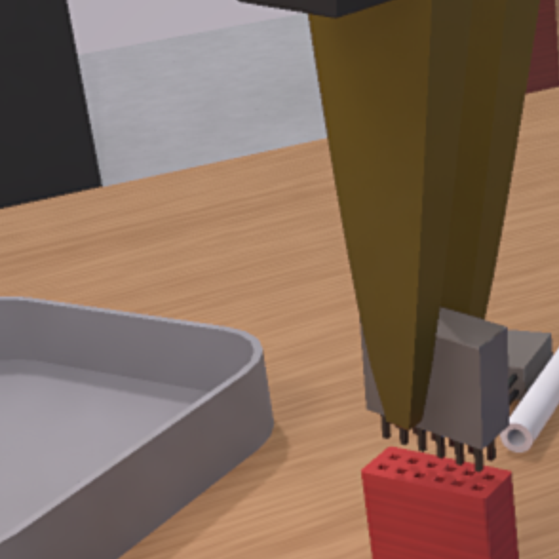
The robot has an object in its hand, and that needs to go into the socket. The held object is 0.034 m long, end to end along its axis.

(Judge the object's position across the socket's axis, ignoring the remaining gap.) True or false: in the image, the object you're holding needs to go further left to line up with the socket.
True
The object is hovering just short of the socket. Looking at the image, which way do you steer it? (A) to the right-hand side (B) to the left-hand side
B
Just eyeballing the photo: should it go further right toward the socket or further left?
It should go further left.
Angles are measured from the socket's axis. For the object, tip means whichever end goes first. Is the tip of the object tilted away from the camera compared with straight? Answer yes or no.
yes
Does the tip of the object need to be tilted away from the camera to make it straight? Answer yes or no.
no
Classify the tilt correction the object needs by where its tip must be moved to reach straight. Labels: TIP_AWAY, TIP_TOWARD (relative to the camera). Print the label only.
TIP_TOWARD
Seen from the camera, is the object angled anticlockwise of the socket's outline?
No
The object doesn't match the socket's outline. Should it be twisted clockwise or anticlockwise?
anticlockwise
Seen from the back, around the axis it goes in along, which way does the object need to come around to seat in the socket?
Counterclockwise
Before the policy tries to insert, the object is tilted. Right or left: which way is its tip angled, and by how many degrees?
Left, 2.8 degrees
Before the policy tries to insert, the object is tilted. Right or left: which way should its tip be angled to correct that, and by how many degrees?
Right, 2.8 degrees
